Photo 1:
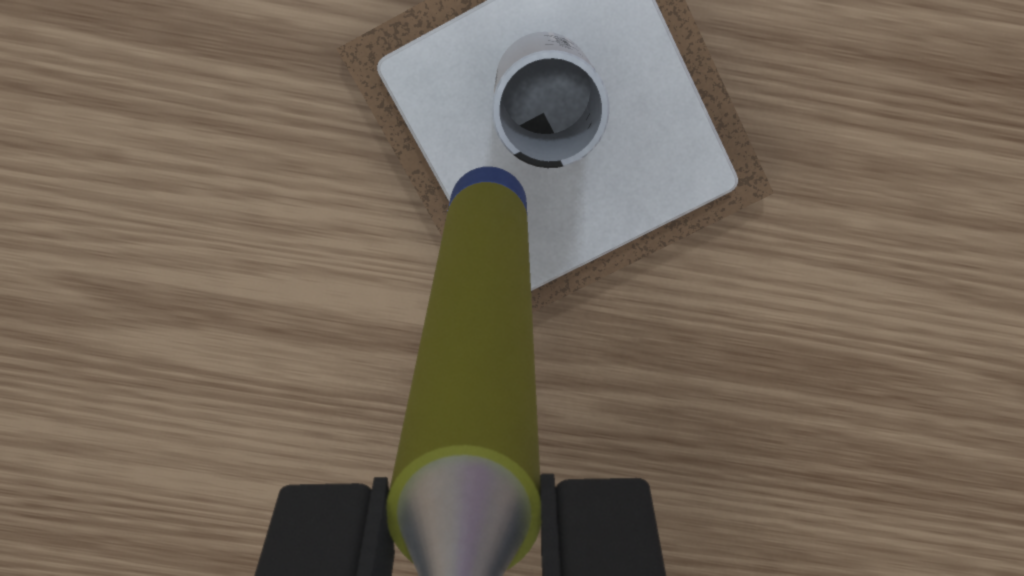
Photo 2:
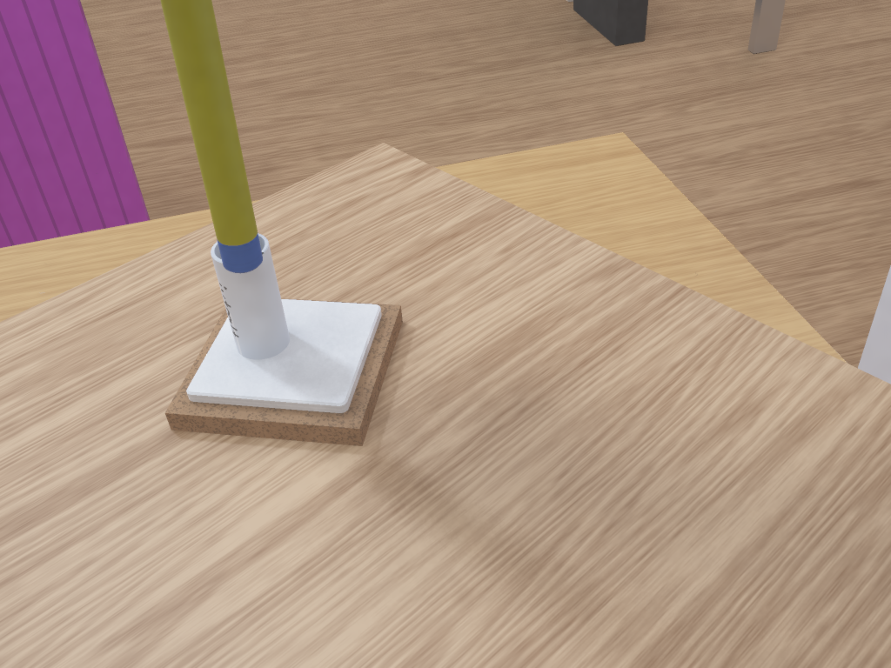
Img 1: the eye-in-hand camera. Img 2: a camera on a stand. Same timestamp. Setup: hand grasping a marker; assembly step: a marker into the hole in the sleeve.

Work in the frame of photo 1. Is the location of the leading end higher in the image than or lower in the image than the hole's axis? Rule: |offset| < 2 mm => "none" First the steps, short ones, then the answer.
Leading end at (488, 202), hole at (550, 110)
Gap along the axis ≈ 6.1 mm
Pushed straight in, it lands at (489, 196)
Its miss has a component of 85.7 px down in the image
Scale that way ≈ 4.79 px/mm
Offset = 85.7 / 4.79 = 17.9 mm
So: Lower

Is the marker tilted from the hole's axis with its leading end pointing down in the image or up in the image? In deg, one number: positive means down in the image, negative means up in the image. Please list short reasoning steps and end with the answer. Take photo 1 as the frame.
Leading end at (488, 202)
50 mm back along its center line: (482, 285)
If it were straight, that would be at (481, 273)
The difference has a component of 12.2 px down in the image
At about 5.99 px/mm, that's 12.2 / 5.99 = 2.0 mm
Its back end leans asin(2.0 / 50) = 2° that way, so its leading end points up in the image
So: -2
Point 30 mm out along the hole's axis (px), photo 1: (556, 134)
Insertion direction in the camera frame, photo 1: [0.00, -0.30, 0.95]
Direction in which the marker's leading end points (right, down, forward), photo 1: [0.00, -0.34, 0.94]
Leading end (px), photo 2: (243, 262)
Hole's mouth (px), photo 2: (239, 246)
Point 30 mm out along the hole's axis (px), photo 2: (224, 183)
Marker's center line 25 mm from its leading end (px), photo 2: (231, 209)
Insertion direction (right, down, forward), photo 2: [0.06, 0.77, 0.64]
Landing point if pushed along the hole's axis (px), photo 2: (246, 275)

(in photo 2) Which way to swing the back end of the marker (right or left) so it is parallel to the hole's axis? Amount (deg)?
1 deg left
